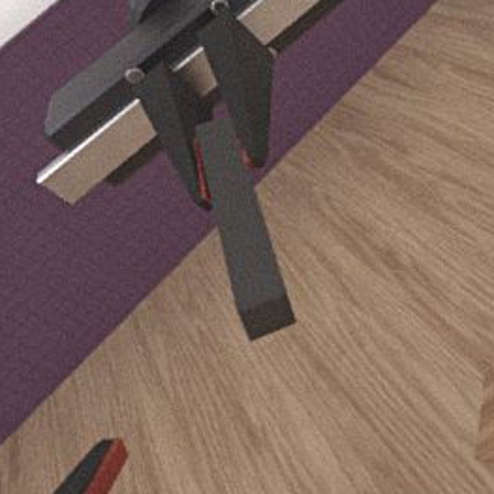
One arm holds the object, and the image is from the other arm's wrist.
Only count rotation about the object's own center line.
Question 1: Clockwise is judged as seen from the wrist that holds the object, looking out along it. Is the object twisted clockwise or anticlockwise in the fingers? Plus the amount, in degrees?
Anticlockwise, 26°
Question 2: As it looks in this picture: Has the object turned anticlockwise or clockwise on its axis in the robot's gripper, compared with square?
Clockwise
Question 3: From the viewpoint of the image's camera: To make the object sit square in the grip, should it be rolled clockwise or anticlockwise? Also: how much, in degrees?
Anticlockwise, 26°
